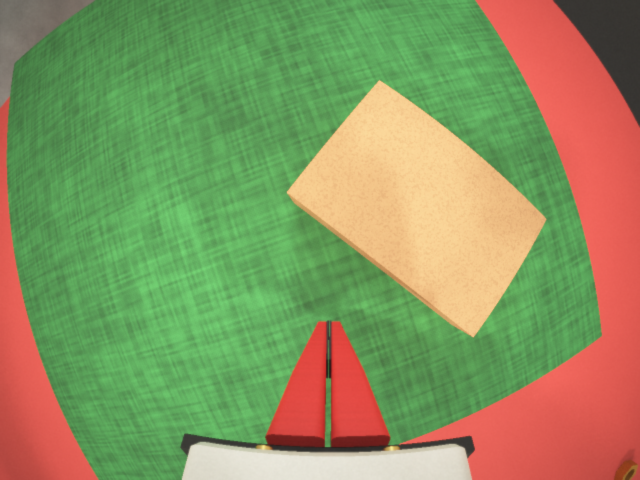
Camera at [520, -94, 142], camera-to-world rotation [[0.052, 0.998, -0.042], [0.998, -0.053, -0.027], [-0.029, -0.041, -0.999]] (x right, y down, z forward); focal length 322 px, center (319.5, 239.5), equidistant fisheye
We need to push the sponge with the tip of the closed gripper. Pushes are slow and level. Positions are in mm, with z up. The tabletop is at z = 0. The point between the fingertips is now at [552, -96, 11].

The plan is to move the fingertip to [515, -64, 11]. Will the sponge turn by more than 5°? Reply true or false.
false

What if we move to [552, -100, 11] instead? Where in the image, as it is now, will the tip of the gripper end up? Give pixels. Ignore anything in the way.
[320, 331]

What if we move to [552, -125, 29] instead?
[250, 344]

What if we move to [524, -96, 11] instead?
[325, 265]

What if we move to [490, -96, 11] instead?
[321, 182]
